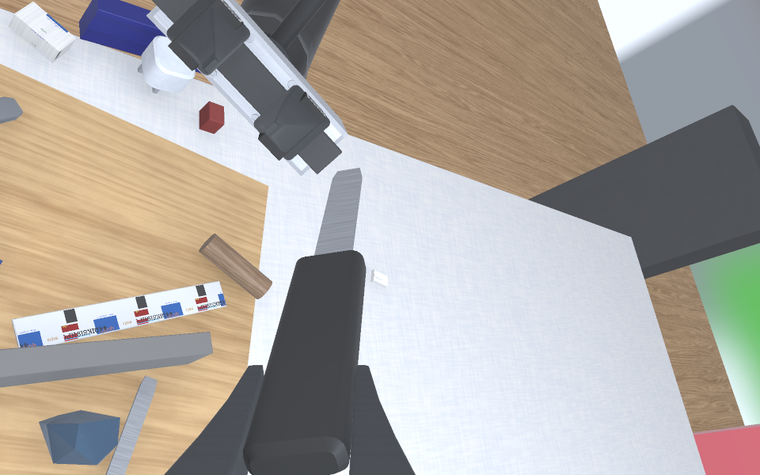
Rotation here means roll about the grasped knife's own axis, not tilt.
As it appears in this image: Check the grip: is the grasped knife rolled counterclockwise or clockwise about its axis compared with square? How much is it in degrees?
Counterclockwise, 10°

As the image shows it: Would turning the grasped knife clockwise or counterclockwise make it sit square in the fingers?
Clockwise

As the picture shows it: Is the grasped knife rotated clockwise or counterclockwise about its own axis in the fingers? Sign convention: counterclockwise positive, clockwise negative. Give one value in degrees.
10

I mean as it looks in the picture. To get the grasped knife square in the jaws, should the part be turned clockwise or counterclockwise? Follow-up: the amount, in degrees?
Clockwise, 10°
